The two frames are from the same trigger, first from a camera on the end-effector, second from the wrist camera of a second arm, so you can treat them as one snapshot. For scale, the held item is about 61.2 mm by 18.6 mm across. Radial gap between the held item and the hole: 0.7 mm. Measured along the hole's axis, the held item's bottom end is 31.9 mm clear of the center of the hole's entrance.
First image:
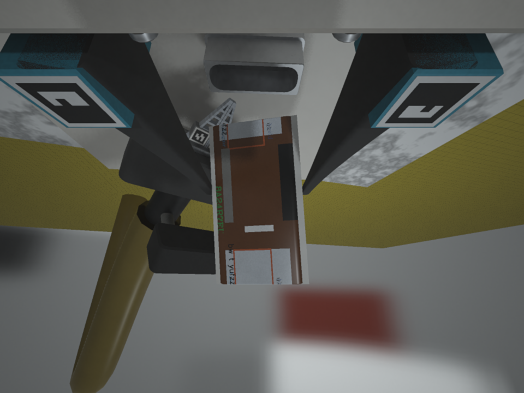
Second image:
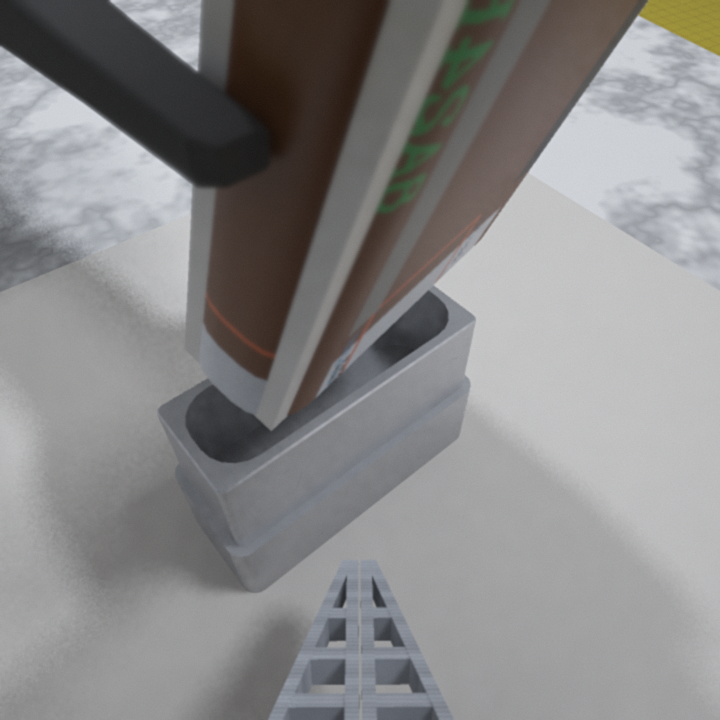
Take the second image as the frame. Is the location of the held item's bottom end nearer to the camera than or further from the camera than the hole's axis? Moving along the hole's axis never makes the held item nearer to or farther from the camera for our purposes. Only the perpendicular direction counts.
Nearer
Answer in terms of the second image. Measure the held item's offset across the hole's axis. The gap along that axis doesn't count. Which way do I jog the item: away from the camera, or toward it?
away
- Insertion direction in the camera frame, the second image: [0.01, 0.64, 0.77]
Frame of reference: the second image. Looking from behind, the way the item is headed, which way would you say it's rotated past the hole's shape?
Counterclockwise.
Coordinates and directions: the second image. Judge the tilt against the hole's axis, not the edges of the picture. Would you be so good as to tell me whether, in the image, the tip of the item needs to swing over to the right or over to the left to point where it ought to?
It needs to swing 15° over to the right.
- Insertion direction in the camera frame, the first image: [0.02, -0.93, 0.37]
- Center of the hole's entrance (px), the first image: [253, 79]
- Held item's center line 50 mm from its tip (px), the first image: [257, 196]
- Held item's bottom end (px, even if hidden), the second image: [361, 275]
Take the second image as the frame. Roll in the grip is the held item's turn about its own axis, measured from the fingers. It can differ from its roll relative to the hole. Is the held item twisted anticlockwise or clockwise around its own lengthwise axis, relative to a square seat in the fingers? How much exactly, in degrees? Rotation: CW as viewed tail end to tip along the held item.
Anticlockwise, 10°
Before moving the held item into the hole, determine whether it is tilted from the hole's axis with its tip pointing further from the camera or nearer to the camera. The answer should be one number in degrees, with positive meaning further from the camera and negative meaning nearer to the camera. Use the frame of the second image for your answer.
12
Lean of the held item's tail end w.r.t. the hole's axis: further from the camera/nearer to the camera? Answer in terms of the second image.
Nearer
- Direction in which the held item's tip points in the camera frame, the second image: [-0.26, 0.46, 0.85]
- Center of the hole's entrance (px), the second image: [325, 360]
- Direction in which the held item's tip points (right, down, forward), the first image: [-0.06, -1.00, 0.06]
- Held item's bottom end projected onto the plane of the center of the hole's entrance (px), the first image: [254, 92]
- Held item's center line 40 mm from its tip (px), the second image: [463, 57]
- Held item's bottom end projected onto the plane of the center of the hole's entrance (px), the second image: [361, 393]
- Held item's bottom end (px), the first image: [253, 125]
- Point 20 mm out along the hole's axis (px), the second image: [320, 292]
